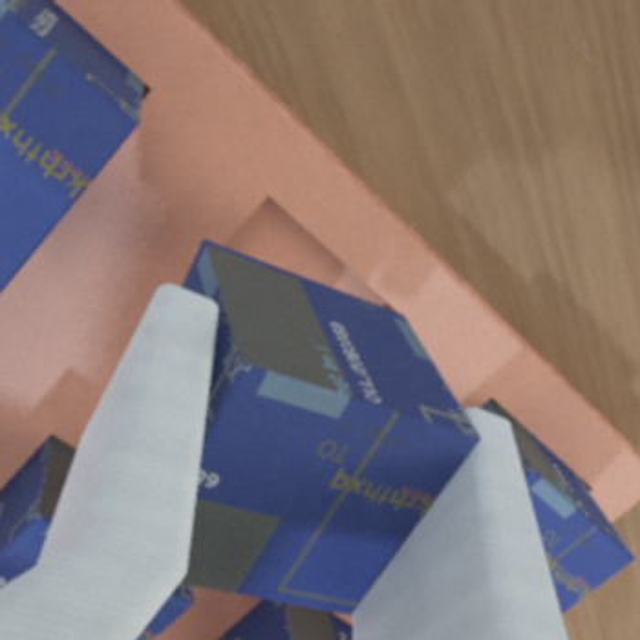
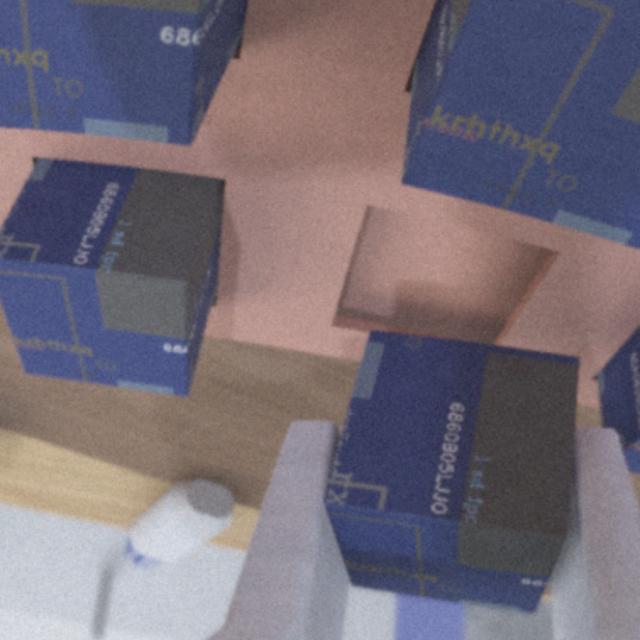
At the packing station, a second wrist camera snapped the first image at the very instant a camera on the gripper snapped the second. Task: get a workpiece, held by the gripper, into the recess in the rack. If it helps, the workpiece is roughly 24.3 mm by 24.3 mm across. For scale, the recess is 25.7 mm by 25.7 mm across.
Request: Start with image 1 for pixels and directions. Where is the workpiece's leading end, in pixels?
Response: (258, 369)
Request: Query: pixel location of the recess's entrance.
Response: (273, 333)
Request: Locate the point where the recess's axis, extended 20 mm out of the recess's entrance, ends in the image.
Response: (292, 411)
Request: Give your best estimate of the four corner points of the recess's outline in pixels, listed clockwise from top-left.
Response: (268, 194), (410, 323), (278, 449), (133, 343)
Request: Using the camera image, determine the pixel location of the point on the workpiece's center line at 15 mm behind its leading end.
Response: (286, 453)
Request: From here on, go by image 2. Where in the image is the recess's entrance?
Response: (437, 289)
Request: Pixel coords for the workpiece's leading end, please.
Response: (470, 400)
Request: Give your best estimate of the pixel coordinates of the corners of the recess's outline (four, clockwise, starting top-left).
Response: (366, 204), (560, 251), (492, 357), (331, 326)
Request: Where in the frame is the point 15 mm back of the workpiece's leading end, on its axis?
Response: (453, 503)
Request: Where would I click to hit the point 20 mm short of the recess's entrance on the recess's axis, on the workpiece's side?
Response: (432, 411)
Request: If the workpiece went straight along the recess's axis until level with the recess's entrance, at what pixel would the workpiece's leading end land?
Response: (471, 299)
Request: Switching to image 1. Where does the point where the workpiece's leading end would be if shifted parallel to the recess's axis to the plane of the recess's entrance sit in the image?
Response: (246, 307)
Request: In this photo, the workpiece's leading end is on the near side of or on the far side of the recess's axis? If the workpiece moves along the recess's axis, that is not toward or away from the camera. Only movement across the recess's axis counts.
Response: Near side
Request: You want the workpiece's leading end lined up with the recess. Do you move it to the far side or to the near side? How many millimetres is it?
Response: 4.4 mm to the far side
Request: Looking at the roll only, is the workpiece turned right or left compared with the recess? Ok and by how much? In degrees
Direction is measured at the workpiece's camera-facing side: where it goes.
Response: 17.0° left
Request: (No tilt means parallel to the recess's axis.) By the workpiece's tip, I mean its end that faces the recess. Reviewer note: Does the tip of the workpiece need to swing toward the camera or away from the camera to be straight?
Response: The tip needs to swing 6.7° away from the camera.
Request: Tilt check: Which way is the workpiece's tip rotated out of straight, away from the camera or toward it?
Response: The tip is rotated 6.7° toward the camera.
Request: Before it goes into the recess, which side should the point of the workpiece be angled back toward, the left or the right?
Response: It should be angled back toward the right.
